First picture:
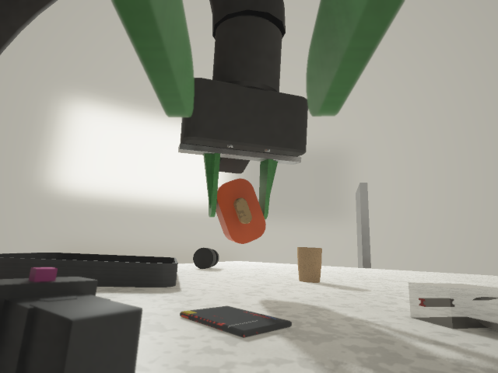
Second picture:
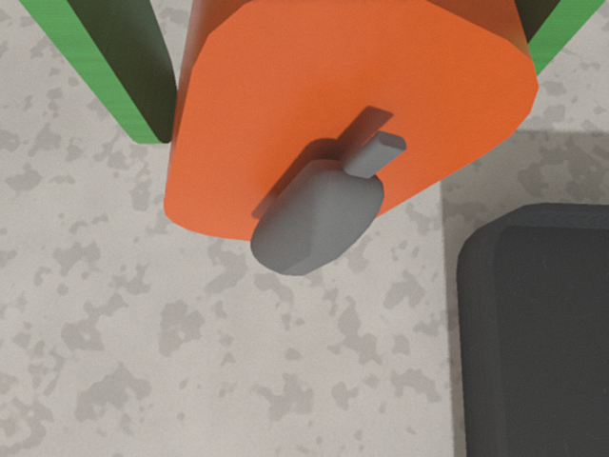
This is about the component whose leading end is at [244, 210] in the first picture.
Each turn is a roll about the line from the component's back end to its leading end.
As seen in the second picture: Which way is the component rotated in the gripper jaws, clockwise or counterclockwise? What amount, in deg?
Clockwise, 23°

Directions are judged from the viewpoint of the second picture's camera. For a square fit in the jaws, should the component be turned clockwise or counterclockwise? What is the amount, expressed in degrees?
Counterclockwise, 23°
